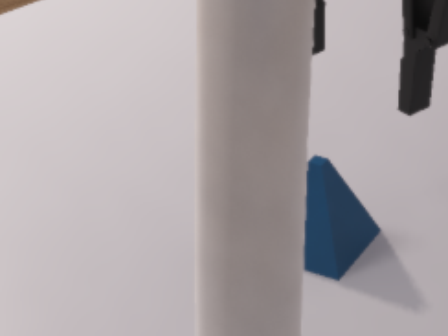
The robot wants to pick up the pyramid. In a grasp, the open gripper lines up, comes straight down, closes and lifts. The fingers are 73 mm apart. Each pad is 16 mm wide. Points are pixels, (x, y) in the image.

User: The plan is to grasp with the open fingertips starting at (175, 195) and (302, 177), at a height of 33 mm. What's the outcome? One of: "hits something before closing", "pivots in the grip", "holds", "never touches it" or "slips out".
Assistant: hits something before closing
